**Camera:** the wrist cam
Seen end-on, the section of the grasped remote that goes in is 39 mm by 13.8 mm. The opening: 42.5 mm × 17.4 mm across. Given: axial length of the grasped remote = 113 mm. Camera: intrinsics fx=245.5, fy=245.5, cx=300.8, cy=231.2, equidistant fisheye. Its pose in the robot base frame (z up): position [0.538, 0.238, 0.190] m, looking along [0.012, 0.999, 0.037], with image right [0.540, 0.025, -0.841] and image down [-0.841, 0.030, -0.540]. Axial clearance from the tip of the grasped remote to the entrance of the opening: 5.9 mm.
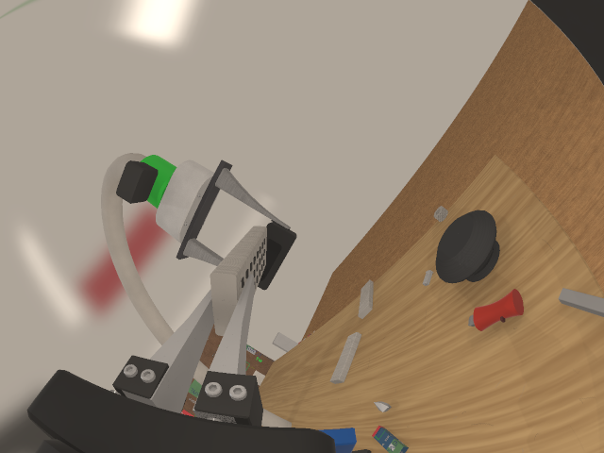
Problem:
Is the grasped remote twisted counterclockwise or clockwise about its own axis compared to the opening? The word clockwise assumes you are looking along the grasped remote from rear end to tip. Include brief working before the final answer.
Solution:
Across its tip, its midline runs from (252, 245) to (266, 246)
Matched to the opening, that would run from (252, 242) to (265, 249)
So it's rolled about 25° counterclockwise
Answer: Counterclockwise

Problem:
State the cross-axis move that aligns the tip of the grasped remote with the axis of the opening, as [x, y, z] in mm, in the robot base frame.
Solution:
[-10.3, 1.8, -11.3]

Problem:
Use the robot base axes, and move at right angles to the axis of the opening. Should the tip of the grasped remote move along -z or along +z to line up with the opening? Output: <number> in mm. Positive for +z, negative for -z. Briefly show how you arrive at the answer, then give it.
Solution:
Move right ≈ 4.0 mm, along [0.53, -0.04, -0.85]
Move toward the bottom of the picture ≈ 14.9 mm, along [-0.84, 0.13, -0.53]
z: 4.0 × -0.85 + 14.9 × -0.53 = -11.3 mm
Answer: -11.3

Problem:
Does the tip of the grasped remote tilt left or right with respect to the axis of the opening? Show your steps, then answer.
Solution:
Tip at (259, 246)
50 mm back along its center line: (248, 264)
If it were straight, that would be at (244, 256)
The difference has a component of 3.9 px right
At about 1.27 px/mm, that's 3.9 / 1.27 = 3.1 mm
Its rear end leans asin(3.1 / 50) = 4° that way, so its tip points left
Answer: Left

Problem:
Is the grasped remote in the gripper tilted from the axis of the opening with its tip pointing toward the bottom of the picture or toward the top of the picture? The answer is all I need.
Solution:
Up

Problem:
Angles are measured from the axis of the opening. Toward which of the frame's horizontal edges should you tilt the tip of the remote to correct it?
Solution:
Toward the bottom edge

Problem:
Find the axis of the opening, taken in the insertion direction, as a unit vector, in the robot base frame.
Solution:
[0.13, 0.99, 0.04]

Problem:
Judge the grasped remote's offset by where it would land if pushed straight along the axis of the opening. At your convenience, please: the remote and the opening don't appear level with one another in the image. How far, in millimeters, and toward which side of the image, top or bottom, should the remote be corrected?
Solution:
Toward the bottom, 14.9 mm

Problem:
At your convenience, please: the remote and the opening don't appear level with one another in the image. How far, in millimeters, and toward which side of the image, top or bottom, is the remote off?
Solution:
Toward the top, 14.9 mm
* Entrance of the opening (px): (265, 260)
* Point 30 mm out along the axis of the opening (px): (257, 267)
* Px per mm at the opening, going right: 1.0
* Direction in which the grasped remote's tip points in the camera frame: [0.00, -0.23, 0.97]
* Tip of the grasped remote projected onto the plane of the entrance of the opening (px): (260, 245)
